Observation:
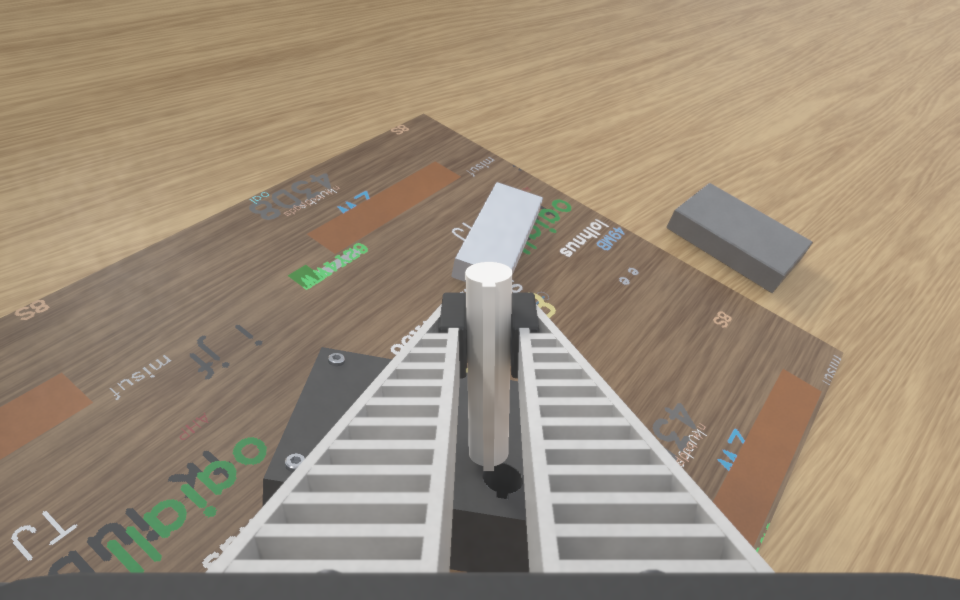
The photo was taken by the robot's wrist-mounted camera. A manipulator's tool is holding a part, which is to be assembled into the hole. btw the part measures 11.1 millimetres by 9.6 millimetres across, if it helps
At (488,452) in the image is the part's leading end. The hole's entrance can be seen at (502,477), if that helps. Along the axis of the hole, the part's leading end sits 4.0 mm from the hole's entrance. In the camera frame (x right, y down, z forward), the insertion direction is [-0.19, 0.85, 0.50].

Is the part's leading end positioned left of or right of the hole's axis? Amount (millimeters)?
4.9 mm left

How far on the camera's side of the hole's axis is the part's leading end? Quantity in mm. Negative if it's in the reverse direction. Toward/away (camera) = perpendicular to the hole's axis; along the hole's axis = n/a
-2.7

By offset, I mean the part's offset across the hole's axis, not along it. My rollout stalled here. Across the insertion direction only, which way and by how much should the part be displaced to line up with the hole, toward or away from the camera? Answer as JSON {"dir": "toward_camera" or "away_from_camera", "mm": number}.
{"dir": "toward_camera", "mm": 2.7}

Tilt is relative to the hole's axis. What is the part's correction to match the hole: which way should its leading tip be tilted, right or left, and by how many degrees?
Left, 11 degrees

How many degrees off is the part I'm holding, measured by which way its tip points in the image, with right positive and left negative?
11°
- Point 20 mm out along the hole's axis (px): (520,414)
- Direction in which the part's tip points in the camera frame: [0.00, 0.87, 0.49]
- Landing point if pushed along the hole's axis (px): (485,464)
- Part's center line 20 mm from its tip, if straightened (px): (505,388)
